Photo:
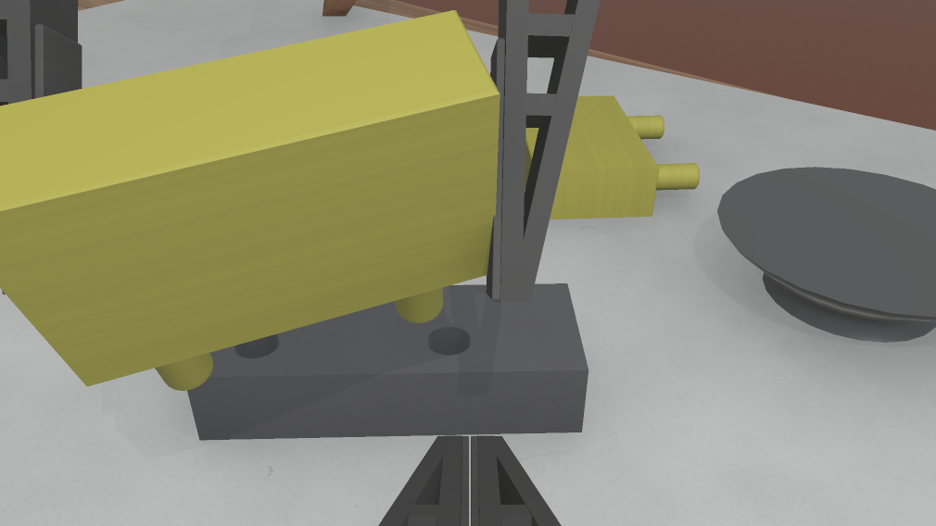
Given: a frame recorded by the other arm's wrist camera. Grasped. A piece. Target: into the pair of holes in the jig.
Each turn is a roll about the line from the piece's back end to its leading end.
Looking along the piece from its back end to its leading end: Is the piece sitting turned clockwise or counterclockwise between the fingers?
counterclockwise
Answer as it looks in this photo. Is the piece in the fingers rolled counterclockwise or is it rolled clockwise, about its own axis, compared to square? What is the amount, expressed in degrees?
17.7 deg counterclockwise
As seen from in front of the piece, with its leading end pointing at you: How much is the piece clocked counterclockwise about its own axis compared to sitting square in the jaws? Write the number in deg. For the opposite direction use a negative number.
-17.7
